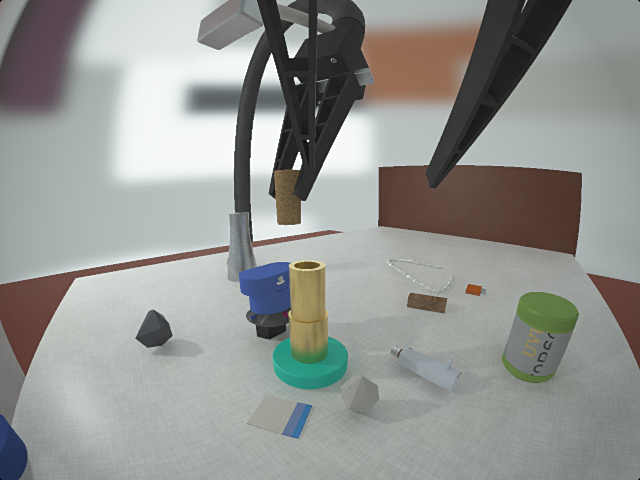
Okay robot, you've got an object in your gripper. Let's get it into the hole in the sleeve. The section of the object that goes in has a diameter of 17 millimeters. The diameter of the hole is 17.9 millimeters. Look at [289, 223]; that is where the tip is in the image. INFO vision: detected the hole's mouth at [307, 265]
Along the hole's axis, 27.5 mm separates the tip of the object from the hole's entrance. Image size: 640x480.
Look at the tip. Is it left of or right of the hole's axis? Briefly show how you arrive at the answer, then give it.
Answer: Tip at [289, 223], hole at [307, 265]
Gap along the axis ≈ 27.5 mm
Pushed straight in, it lands at [290, 263]
Its miss has a component of 16.6 px left
Scale that way ≈ 1.46 px/mm
Offset = 16.6 / 1.46 = 11.4 mm
Answer: left
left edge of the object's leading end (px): [277, 224]
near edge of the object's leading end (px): [288, 225]
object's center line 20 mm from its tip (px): [288, 193]
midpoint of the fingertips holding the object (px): [286, 197]
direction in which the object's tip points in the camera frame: [0.01, 0.98, 0.19]
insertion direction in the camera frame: [0.01, 0.98, 0.19]
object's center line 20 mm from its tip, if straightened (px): [288, 193]
